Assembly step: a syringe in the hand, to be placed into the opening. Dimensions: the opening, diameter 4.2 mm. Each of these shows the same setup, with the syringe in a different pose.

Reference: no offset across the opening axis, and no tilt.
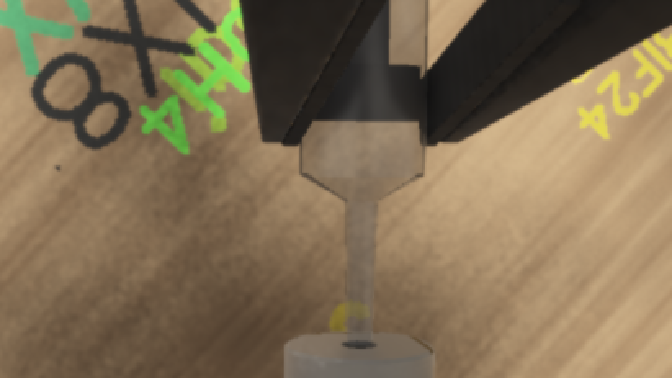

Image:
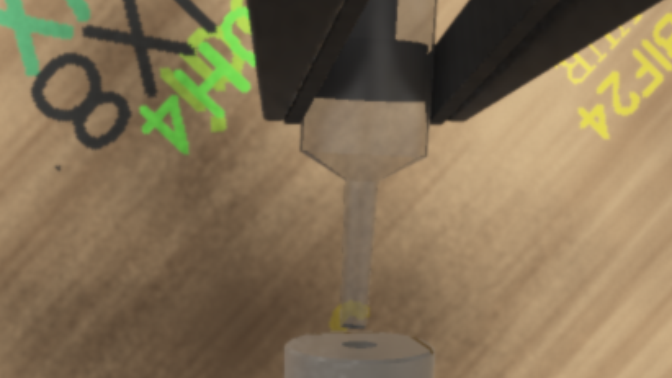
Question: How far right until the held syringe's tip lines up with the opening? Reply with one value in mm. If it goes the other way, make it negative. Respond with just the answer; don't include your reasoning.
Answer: 0.7
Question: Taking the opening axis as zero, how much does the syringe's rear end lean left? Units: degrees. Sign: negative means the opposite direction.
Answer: -2.4
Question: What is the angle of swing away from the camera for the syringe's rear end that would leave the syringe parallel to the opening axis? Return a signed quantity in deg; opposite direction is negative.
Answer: -0.8

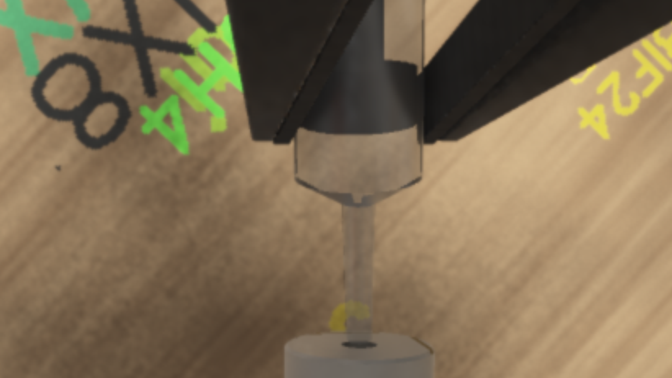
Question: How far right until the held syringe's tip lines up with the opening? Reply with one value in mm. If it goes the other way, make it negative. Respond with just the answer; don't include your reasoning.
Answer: 0.0
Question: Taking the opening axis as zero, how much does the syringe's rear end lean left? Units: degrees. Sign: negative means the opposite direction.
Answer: 1.1
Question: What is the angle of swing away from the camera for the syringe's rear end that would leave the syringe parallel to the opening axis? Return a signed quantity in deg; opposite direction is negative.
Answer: 11.3

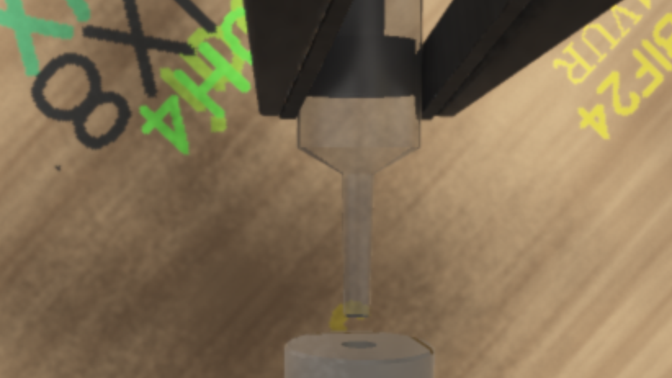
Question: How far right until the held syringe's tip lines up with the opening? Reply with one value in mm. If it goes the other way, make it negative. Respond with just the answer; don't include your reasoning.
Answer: 0.3
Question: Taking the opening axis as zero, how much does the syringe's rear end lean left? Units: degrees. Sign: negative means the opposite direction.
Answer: 0.3
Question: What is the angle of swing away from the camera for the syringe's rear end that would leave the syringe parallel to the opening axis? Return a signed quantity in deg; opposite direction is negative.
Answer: -1.9

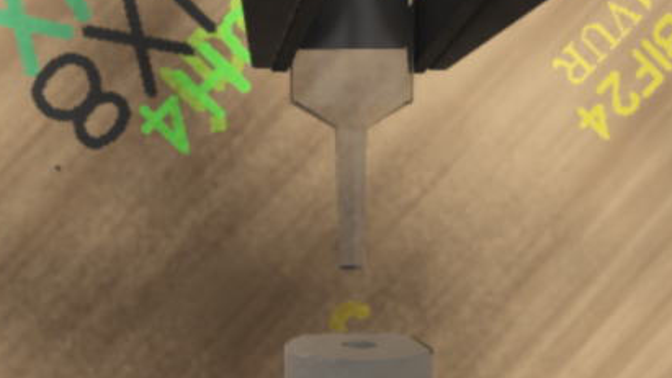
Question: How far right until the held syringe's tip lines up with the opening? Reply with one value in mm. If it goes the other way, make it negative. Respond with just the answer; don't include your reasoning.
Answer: 1.1
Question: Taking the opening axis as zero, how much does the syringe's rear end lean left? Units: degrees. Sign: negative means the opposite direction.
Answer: 0.6
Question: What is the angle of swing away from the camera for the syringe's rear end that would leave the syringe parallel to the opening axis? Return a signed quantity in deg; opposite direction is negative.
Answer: 3.9

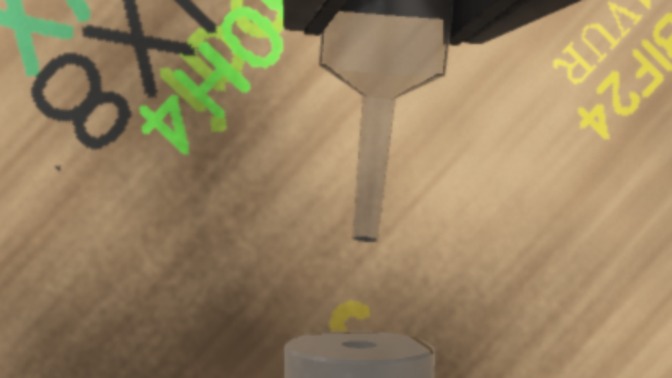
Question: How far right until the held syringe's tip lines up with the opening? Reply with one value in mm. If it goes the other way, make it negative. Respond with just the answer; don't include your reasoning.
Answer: -0.5
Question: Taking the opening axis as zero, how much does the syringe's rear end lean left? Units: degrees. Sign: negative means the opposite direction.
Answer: -4.6
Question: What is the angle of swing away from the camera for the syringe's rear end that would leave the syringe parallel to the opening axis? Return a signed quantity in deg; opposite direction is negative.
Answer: 6.0

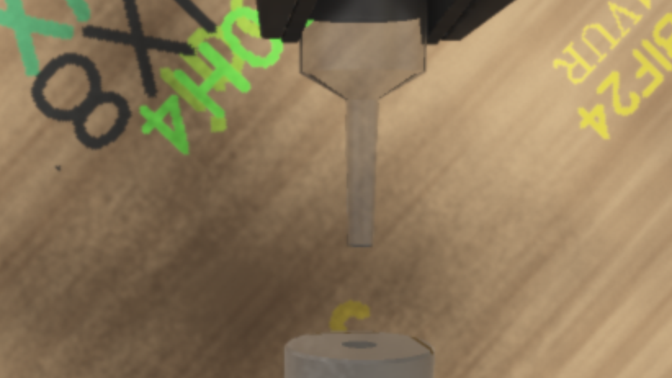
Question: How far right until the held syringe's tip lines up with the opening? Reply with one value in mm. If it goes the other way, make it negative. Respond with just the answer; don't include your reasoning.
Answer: 0.0
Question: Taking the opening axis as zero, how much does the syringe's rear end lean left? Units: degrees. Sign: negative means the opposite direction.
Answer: 0.3
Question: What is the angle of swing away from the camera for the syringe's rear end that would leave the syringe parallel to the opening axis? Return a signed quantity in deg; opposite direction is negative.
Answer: -0.1
